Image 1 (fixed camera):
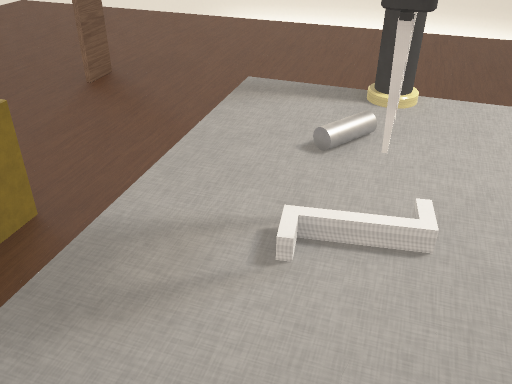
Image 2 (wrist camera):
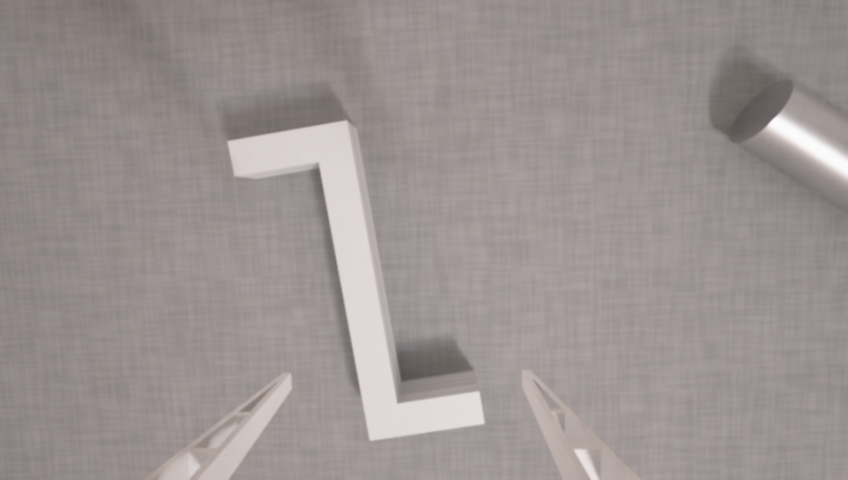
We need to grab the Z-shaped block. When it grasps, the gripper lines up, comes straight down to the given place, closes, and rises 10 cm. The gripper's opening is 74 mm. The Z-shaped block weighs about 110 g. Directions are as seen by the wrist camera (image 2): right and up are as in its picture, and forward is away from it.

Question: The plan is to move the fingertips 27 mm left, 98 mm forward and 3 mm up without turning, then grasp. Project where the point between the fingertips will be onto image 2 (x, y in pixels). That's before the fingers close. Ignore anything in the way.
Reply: (362, 319)

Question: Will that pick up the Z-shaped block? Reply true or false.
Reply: true

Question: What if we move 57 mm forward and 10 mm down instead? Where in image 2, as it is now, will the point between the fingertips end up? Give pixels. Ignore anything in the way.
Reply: (411, 365)

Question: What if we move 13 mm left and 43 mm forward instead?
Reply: (379, 348)

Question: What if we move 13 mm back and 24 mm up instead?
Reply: (404, 311)

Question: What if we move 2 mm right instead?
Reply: (410, 379)

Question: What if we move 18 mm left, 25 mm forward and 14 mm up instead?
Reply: (359, 321)

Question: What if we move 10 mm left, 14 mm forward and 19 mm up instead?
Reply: (379, 314)

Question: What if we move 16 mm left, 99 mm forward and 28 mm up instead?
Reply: (382, 271)

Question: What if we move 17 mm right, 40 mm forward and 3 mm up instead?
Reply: (452, 344)
